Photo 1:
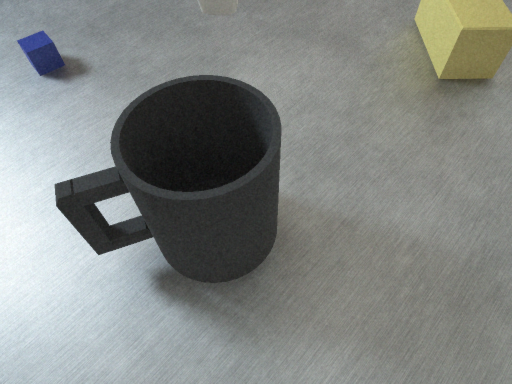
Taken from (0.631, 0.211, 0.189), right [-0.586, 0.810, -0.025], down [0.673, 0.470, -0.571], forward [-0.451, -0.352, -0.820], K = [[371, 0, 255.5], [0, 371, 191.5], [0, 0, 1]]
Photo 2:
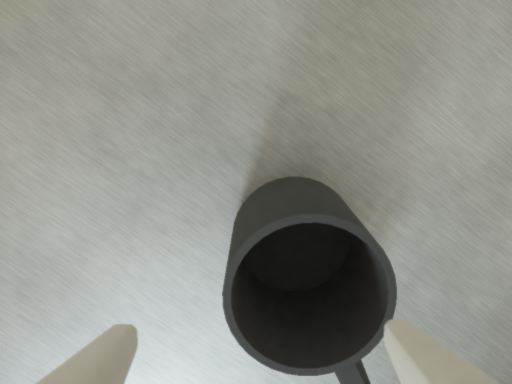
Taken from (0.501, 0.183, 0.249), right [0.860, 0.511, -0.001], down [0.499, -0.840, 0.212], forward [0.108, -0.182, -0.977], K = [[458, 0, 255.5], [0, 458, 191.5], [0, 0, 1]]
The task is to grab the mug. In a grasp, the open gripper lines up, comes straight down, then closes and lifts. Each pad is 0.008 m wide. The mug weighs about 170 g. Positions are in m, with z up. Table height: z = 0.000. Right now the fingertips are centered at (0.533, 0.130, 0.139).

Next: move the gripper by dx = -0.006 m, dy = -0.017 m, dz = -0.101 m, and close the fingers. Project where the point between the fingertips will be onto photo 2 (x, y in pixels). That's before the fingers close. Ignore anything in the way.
(229, 248)

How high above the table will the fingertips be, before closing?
0.038 m

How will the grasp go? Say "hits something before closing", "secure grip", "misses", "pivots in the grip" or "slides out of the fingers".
secure grip

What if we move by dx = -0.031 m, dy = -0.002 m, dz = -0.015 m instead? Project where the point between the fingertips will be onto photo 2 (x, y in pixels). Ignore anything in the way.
(165, 264)

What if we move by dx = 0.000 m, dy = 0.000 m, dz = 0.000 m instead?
(261, 334)

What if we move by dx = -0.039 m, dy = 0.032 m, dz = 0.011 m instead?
(181, 162)

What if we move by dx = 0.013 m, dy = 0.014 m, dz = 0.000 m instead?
(331, 317)

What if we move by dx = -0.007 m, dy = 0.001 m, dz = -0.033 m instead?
(244, 270)

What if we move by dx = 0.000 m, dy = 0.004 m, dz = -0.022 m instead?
(267, 286)
